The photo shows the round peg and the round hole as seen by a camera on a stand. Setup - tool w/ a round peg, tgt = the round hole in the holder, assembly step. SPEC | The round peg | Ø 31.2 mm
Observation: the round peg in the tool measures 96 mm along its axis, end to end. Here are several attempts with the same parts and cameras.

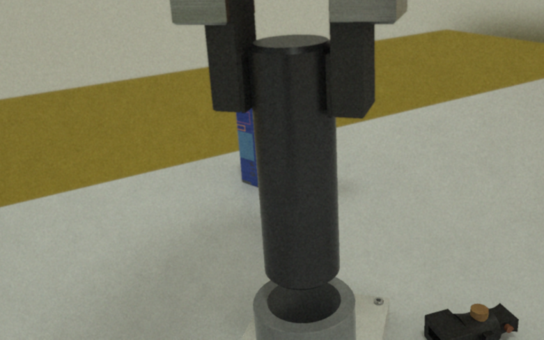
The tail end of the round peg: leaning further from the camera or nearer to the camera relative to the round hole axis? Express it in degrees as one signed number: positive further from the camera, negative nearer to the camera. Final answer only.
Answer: 0
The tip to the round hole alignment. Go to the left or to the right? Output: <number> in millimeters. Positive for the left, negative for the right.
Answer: 0.0
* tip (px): [302, 270]
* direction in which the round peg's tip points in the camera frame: [0.05, 0.95, 0.32]

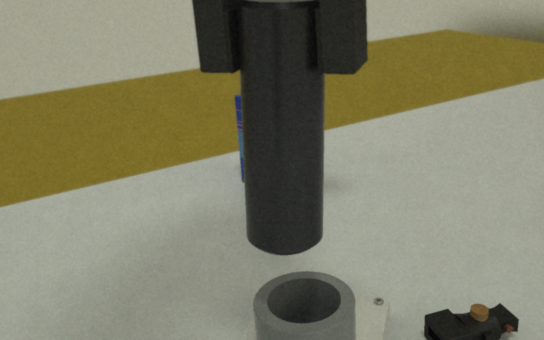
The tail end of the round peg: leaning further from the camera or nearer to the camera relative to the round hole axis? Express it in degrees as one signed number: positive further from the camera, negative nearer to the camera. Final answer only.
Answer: -1
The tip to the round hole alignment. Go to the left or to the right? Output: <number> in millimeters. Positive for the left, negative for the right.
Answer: -6.4
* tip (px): [284, 237]
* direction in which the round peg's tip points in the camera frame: [0.01, 0.94, 0.34]

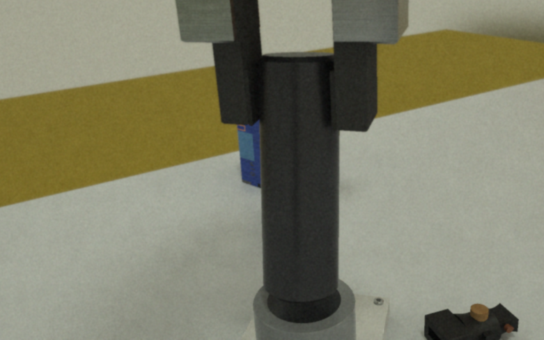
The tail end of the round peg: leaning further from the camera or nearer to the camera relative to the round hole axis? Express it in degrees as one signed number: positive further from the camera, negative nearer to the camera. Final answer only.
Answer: 7
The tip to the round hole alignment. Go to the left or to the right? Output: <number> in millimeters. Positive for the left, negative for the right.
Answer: -1.0
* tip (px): [300, 287]
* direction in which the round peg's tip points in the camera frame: [0.01, 0.98, 0.20]

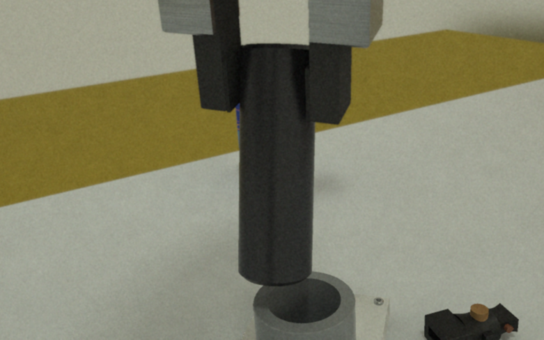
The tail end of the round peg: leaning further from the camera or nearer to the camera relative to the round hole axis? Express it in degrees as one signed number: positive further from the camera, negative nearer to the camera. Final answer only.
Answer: 13
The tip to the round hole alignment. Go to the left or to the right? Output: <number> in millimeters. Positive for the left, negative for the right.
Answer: -11.5
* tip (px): [275, 274]
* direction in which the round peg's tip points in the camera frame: [-0.02, 1.00, 0.10]

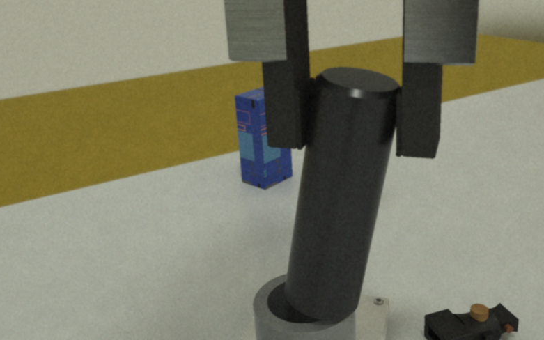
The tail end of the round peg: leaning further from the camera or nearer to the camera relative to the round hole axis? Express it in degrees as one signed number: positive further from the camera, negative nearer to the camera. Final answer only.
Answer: -4
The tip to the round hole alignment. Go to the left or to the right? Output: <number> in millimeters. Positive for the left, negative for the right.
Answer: 7.3
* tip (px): [321, 297]
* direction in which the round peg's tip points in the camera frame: [-0.12, 0.92, 0.38]

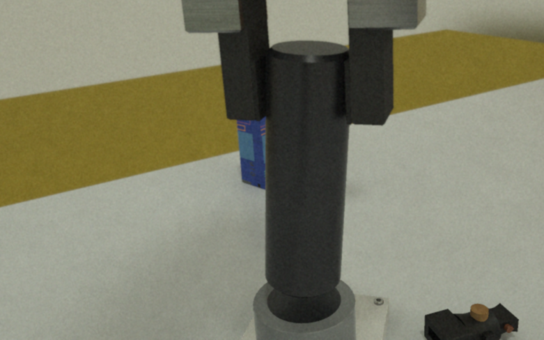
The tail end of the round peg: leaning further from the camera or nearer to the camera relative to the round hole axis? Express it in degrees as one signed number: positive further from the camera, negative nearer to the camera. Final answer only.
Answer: -1
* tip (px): [302, 277]
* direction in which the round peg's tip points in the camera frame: [-0.02, 0.94, 0.34]

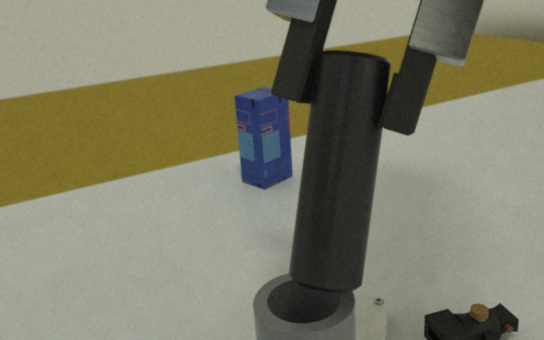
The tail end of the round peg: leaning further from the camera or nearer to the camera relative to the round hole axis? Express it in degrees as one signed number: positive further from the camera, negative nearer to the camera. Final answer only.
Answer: 18
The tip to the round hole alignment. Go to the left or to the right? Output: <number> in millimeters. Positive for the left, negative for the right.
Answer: 9.0
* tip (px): [324, 282]
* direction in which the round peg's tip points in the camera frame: [-0.13, 0.99, 0.02]

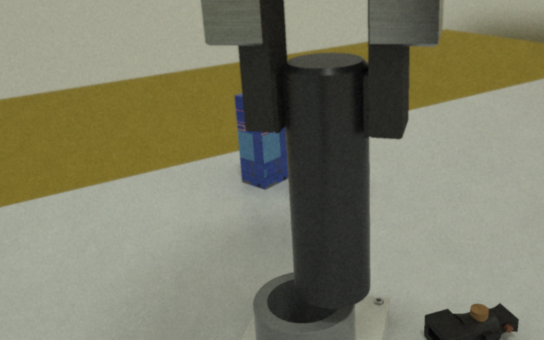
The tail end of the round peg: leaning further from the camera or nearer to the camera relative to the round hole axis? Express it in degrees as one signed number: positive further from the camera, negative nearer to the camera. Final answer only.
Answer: 0
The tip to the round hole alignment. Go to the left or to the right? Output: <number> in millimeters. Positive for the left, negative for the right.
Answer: 12.1
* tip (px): [332, 289]
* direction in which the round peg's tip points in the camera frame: [0.05, 0.95, 0.32]
